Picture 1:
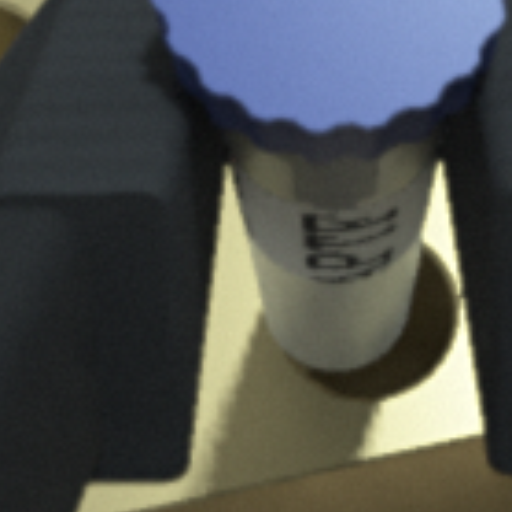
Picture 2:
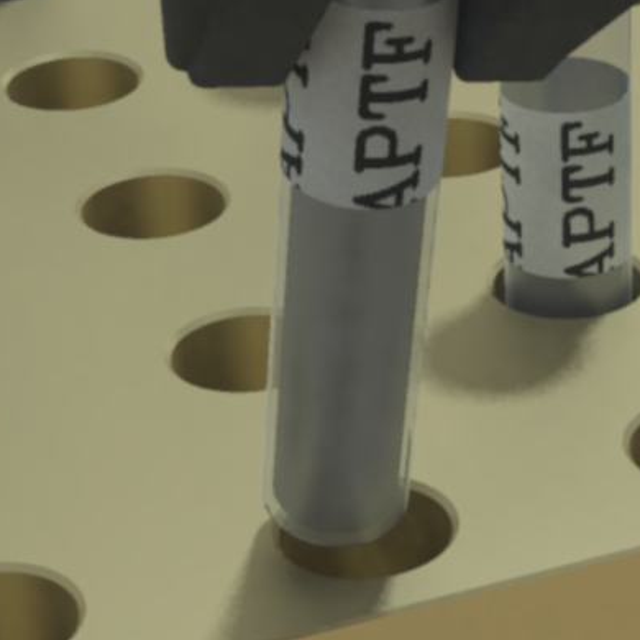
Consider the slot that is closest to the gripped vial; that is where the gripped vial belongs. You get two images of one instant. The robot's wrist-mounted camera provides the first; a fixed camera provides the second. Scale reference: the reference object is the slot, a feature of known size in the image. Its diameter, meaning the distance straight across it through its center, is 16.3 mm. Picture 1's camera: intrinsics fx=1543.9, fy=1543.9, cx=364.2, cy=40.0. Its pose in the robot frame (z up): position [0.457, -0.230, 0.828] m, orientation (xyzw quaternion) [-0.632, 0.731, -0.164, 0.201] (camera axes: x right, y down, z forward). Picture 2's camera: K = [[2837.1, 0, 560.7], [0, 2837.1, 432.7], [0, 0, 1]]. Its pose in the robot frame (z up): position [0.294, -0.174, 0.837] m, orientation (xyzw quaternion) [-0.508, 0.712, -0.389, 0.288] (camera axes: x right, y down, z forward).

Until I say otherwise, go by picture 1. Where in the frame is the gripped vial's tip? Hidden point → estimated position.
(336, 298)
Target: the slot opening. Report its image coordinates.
(368, 311)
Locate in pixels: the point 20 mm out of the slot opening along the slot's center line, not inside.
(348, 228)
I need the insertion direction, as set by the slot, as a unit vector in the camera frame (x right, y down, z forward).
[0.09, 0.49, 0.87]
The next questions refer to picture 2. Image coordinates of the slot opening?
(365, 525)
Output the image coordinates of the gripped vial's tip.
(334, 502)
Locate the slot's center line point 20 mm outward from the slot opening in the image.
(353, 340)
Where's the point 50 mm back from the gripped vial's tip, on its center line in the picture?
(371, 40)
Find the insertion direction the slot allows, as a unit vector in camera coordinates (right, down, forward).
[0.02, 0.85, 0.53]
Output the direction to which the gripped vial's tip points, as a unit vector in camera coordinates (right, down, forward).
[-0.11, 0.77, 0.63]
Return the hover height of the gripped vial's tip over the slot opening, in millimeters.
2.8 mm
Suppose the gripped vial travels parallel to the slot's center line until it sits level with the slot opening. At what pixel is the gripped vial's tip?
(335, 527)
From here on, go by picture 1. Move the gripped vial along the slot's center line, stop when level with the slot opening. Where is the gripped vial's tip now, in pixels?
(339, 309)
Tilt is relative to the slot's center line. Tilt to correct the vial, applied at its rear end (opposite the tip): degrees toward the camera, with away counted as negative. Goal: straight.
-10°
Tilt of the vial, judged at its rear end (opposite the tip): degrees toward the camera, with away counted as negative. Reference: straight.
10°
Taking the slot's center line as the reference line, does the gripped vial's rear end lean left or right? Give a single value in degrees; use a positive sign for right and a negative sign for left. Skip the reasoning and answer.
3
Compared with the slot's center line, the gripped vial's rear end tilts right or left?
right
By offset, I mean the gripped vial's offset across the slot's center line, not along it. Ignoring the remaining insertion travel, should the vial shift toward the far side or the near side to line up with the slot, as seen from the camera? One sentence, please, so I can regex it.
It should shift toward the near side.
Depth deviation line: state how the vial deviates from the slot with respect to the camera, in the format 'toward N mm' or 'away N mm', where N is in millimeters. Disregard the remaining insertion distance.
away 1.0 mm
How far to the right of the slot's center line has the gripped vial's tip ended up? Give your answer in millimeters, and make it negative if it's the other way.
-2.6
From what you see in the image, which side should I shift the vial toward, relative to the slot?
The right
